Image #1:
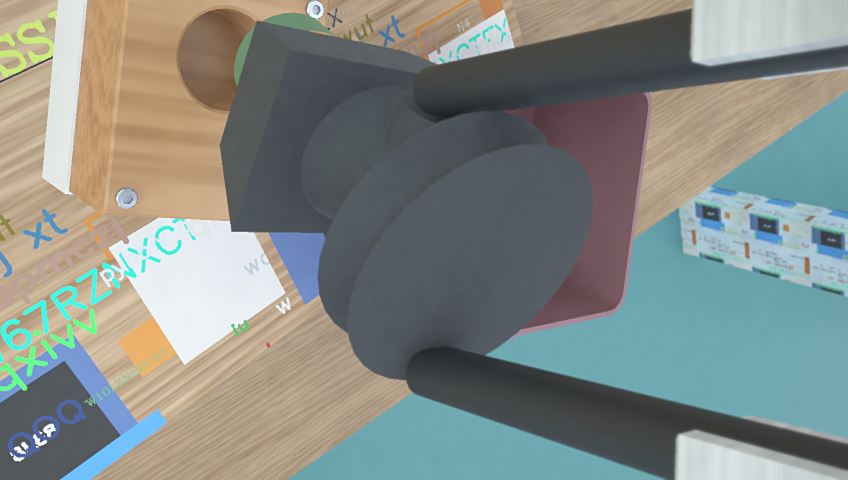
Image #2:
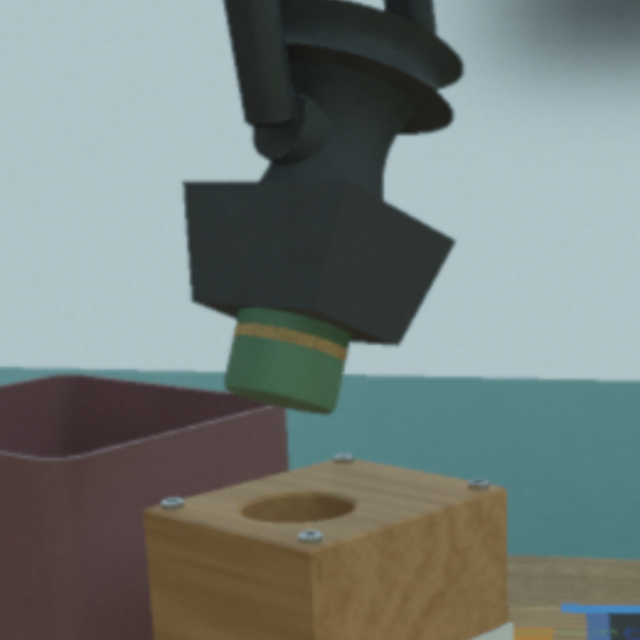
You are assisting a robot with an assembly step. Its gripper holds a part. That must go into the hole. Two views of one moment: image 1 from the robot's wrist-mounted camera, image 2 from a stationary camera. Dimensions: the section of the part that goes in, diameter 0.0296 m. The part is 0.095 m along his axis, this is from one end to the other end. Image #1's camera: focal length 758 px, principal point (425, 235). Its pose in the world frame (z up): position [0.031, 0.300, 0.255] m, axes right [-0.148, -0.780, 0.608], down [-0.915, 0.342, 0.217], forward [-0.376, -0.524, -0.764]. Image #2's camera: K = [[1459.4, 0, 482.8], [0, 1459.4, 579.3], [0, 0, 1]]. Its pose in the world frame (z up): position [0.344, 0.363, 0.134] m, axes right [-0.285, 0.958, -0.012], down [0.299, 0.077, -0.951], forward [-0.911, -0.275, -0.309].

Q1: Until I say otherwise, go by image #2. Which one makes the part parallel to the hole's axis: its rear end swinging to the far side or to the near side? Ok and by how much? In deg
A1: 17.5 deg to the near side
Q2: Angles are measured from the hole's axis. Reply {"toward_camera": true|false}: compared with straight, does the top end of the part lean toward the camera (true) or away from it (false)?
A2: {"toward_camera": false}
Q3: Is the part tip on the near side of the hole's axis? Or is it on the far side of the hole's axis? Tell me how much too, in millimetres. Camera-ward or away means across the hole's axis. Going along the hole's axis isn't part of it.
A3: 1.7 mm to the far side
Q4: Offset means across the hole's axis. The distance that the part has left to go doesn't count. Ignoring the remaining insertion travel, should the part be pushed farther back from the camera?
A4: No.
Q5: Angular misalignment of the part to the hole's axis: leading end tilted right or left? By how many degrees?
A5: 15.1 deg left
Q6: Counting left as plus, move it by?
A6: -3.5 mm
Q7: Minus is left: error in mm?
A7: -3.5 mm
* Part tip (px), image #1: (283, 62)
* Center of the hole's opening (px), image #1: (229, 60)
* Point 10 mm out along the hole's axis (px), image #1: (243, 62)
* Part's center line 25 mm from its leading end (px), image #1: (323, 105)
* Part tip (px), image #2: (278, 400)
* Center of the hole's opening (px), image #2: (298, 506)
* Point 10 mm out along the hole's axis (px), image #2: (296, 469)
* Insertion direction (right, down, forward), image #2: [0.01, 0.95, 0.31]
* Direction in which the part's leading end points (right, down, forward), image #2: [-0.21, 0.98, -0.02]
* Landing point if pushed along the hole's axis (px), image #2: (284, 505)
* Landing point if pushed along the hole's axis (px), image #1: (240, 58)
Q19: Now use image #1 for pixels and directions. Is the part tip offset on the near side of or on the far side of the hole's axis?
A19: Far side
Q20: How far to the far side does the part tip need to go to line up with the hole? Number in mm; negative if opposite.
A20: -3.7
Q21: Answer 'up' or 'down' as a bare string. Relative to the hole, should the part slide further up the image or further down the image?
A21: down
